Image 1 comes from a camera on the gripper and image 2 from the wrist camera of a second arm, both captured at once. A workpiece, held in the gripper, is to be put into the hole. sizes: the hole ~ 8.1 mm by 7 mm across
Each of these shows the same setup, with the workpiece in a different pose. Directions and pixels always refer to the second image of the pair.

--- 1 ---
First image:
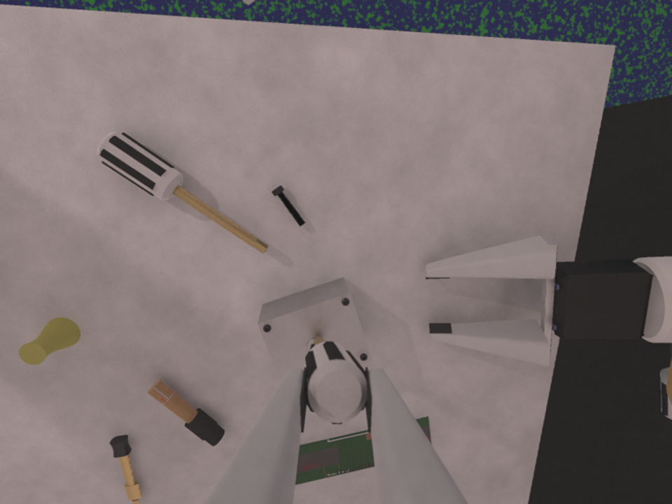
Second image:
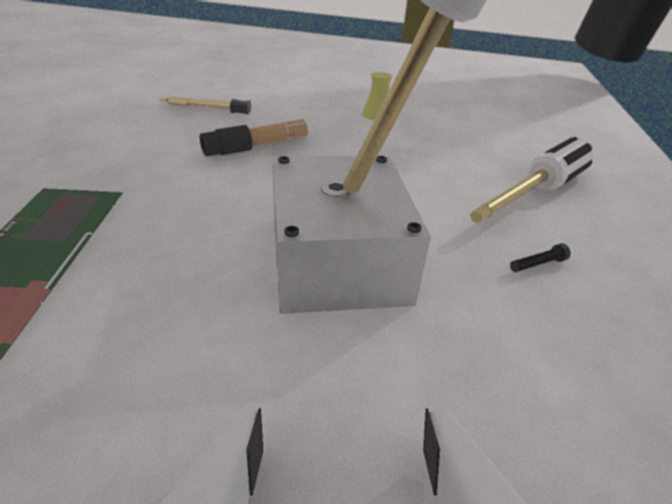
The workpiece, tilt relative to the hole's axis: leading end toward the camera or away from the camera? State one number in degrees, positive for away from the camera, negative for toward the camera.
3
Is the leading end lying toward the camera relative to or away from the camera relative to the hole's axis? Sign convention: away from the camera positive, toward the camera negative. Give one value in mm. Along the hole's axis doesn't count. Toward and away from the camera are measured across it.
-3.2
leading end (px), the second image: [350, 188]
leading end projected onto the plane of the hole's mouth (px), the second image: [349, 191]

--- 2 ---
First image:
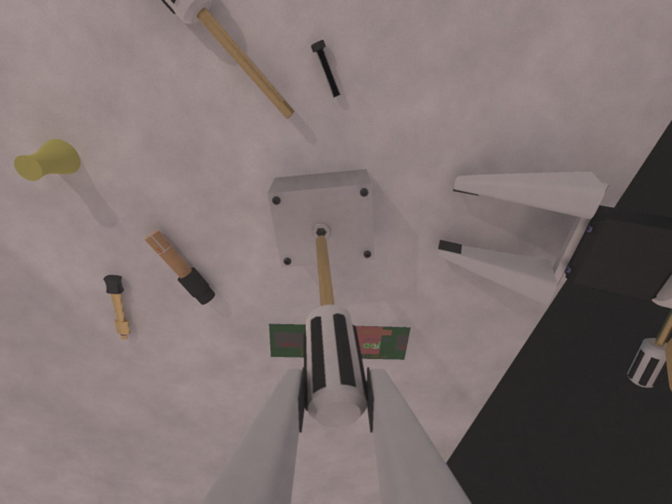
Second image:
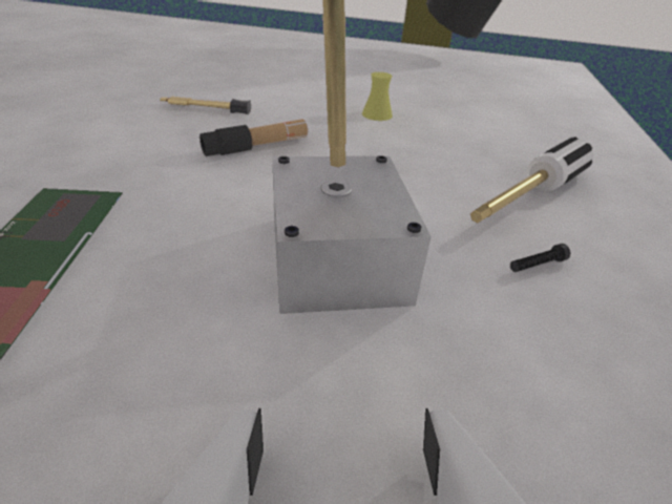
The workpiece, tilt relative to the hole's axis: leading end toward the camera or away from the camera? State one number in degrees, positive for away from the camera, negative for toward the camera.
4
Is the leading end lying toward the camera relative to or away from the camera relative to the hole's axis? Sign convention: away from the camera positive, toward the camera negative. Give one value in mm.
-0.1
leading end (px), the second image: [337, 163]
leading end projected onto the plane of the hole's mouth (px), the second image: [336, 186]

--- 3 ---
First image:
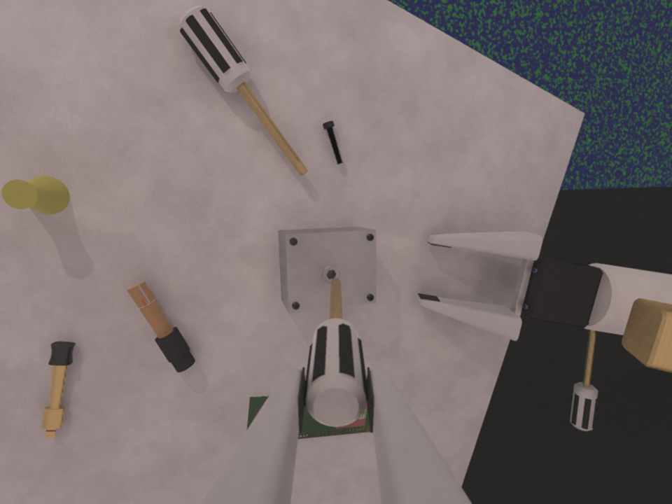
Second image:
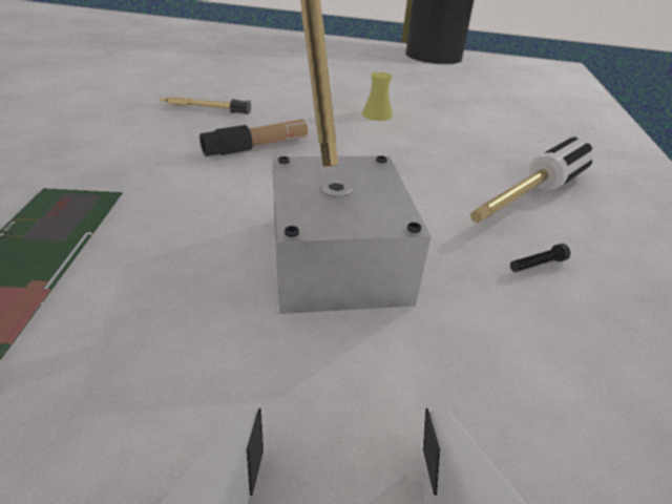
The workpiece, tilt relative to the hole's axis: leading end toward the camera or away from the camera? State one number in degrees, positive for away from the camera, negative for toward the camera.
-16
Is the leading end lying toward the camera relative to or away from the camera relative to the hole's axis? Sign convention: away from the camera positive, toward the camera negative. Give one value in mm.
-0.8
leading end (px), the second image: [330, 165]
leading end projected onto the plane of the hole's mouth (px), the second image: [329, 187]

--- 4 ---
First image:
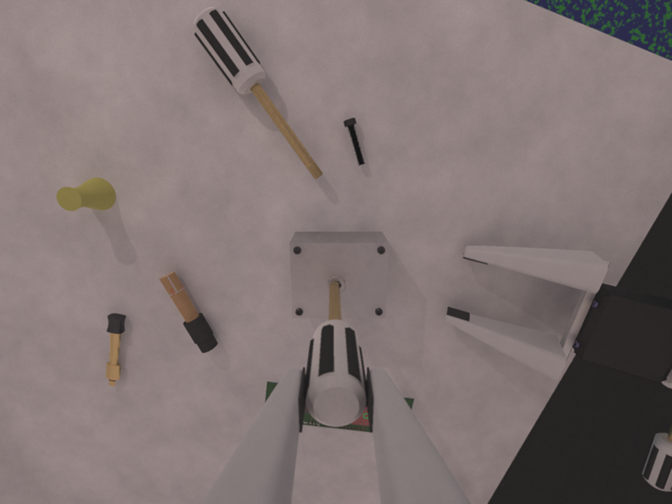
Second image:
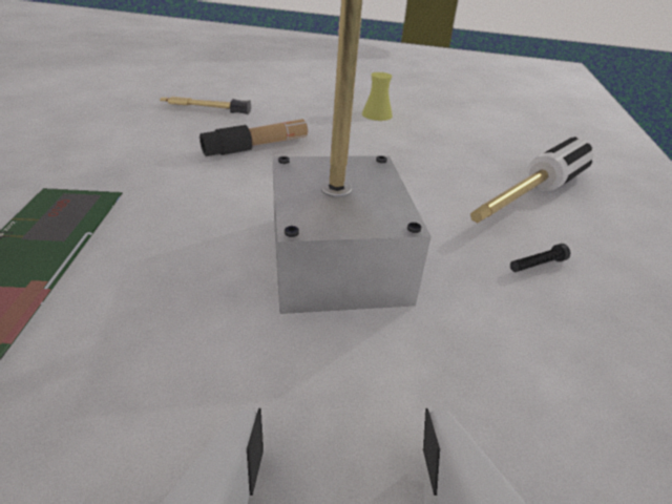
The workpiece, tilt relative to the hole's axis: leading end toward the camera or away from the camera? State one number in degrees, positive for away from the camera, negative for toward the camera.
0
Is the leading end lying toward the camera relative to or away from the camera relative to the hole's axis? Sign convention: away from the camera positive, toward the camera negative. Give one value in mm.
1.4
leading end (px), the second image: [336, 183]
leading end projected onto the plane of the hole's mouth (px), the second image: [336, 185]

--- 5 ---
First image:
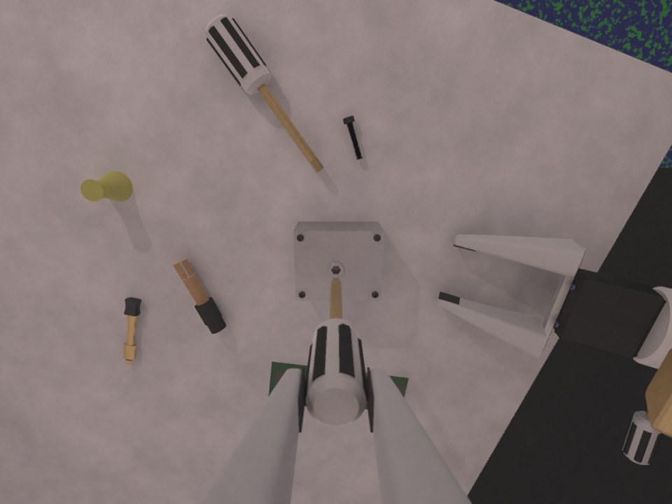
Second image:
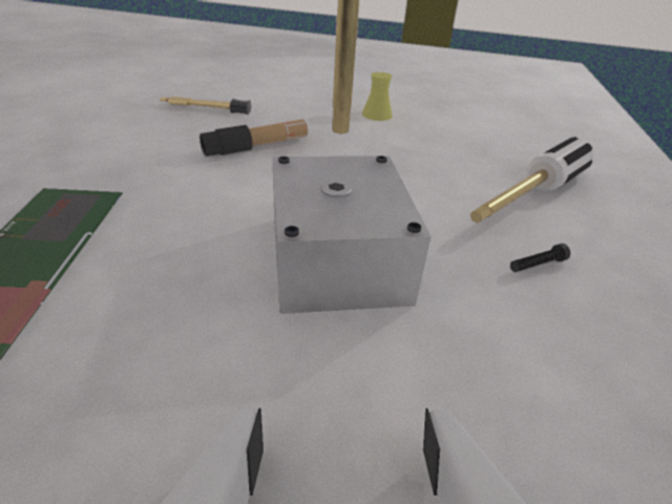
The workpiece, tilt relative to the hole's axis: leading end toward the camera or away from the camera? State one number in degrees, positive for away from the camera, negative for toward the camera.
0
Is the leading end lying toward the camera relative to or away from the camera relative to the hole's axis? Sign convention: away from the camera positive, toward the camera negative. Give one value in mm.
0.0
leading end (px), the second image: [340, 131]
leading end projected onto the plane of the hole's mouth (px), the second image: [336, 186]

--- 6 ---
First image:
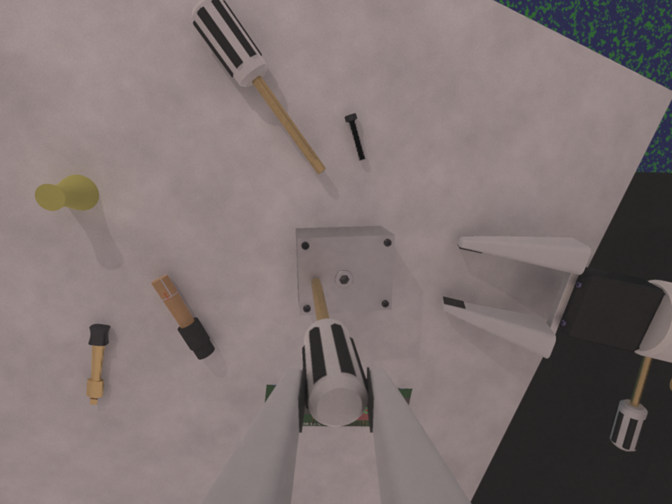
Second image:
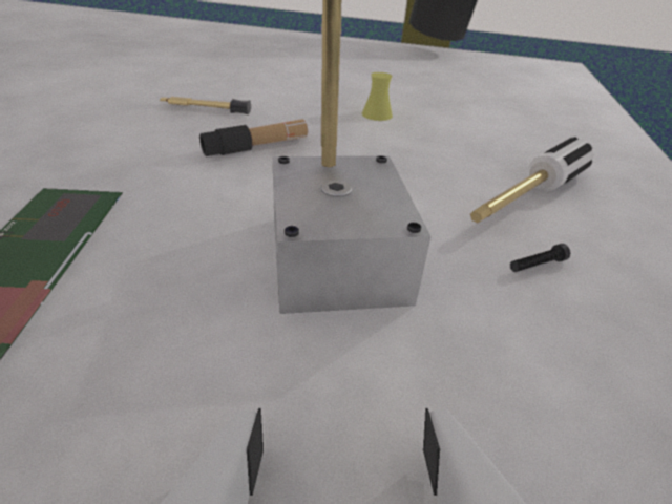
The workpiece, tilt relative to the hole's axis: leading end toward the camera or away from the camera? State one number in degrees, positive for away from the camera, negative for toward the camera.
-1
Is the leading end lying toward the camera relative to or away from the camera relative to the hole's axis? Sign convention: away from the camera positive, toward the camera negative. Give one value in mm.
20.7
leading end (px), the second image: [328, 164]
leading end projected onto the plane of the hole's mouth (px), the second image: [328, 165]
